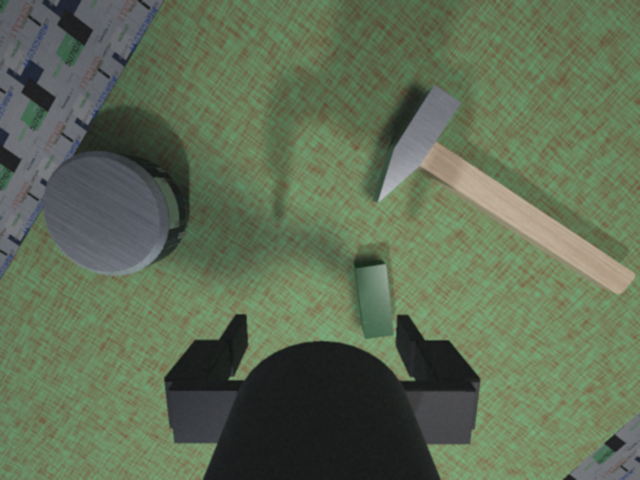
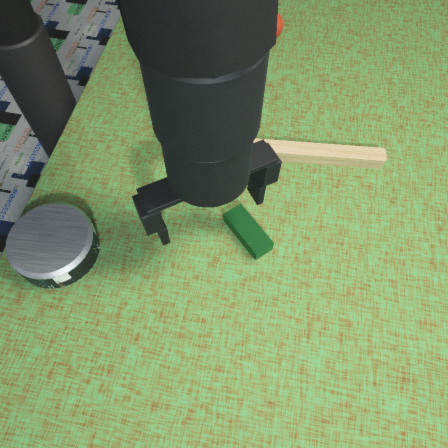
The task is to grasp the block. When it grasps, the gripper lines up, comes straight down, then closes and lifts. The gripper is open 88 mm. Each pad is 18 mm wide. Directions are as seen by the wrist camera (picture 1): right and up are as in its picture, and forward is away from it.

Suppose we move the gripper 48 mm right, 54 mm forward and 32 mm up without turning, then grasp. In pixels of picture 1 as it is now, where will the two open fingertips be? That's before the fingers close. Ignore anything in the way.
(325, 267) and (438, 267)

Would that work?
Yes
